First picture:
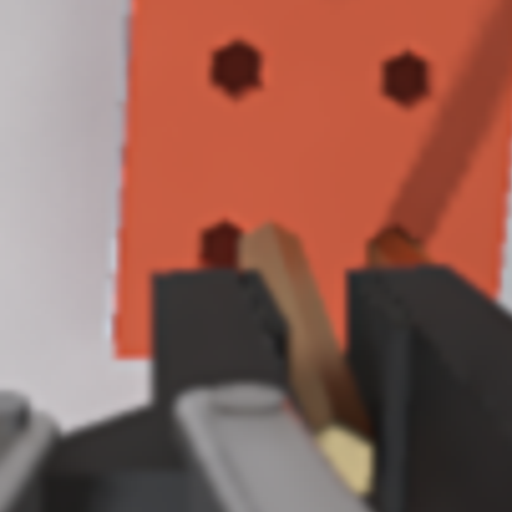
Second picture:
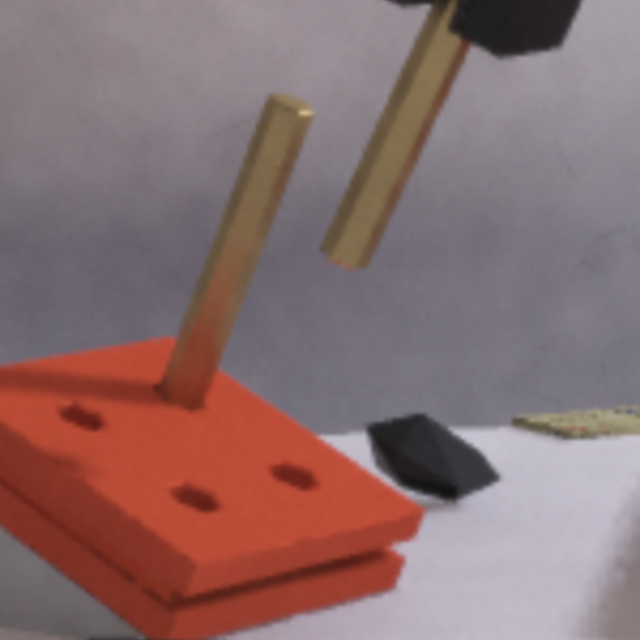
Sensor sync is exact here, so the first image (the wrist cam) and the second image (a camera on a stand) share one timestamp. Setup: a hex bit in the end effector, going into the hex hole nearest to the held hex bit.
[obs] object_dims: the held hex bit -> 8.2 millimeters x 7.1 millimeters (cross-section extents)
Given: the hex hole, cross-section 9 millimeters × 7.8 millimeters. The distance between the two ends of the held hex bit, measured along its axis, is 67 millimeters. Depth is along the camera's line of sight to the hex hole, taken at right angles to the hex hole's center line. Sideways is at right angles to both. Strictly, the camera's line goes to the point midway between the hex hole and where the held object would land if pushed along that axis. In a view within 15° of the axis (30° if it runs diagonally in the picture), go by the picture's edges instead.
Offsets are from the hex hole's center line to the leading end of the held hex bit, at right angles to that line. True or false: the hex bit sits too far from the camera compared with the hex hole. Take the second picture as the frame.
False
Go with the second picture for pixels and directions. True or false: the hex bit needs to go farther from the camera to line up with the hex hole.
True
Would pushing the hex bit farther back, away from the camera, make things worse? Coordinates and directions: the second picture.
No
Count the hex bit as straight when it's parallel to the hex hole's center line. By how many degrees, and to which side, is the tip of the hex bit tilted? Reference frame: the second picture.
3° to the left
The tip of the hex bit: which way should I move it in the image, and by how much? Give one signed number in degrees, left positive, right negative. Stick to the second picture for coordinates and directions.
-3°
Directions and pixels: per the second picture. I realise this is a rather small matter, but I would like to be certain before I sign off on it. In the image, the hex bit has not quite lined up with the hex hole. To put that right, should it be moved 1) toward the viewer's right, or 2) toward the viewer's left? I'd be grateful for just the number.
1
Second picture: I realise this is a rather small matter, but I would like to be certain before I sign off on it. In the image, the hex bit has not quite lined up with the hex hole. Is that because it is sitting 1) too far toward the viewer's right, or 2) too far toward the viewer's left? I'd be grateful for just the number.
2
